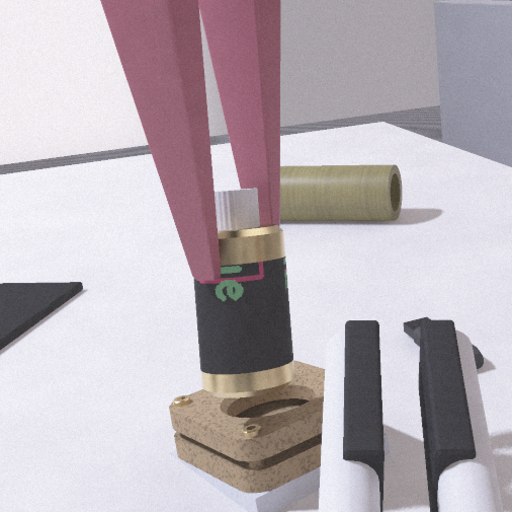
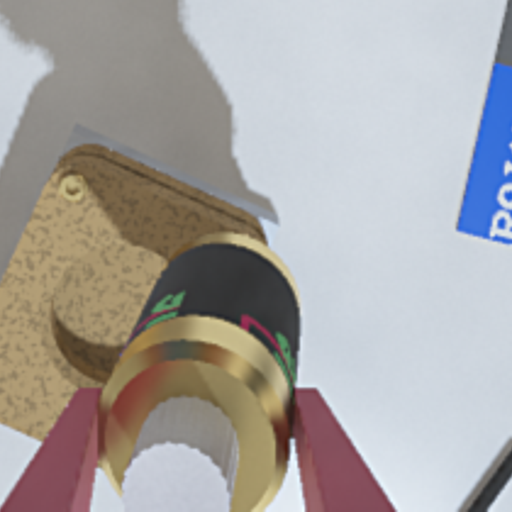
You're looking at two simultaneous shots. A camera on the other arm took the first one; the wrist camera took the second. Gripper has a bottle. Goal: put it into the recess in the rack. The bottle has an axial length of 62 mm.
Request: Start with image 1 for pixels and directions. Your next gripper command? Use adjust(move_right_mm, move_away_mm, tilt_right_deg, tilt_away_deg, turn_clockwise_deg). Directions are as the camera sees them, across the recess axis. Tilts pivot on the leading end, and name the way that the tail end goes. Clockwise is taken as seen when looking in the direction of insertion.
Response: adjust(6.2, 23.0, -5, -7, 0)
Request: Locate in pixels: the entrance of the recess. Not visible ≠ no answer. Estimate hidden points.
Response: (270, 396)
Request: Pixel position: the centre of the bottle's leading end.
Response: (249, 387)
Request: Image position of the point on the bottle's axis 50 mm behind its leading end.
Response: (237, 227)
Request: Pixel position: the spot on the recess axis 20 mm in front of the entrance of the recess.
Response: (260, 339)
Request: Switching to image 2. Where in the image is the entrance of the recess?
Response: (120, 319)
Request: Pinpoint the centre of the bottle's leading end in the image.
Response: (228, 302)
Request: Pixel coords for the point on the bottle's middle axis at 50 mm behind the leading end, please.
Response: (189, 446)
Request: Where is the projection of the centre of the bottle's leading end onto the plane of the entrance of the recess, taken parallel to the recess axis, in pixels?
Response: (226, 277)
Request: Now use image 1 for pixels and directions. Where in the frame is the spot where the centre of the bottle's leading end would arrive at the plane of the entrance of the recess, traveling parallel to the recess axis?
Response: (255, 425)
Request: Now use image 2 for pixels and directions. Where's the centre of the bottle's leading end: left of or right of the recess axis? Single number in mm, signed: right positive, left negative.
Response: +21.5
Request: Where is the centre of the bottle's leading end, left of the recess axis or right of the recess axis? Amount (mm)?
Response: Right, 21.5 mm
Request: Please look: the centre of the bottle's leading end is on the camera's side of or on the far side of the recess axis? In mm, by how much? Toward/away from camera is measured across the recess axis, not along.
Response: Camera's side, 10.1 mm
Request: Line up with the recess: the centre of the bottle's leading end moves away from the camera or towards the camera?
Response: Away
